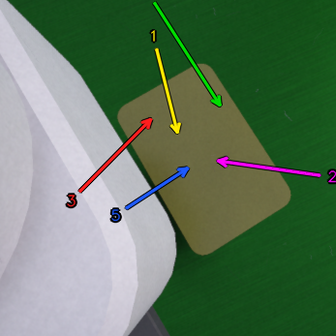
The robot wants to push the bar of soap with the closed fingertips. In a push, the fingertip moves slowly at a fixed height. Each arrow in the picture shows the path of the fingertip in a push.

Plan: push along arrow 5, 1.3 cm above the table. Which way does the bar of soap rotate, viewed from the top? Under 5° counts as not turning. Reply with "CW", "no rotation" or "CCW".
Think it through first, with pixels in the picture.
The push goes from (126, 207) to (187, 168).
In the picture, it goes mostly right.
The center of mass is at (203, 158).
The push's line passes through the center of mass.
Pushing right, through the center of mass, slides it with almost no turn.
Answer: no rotation
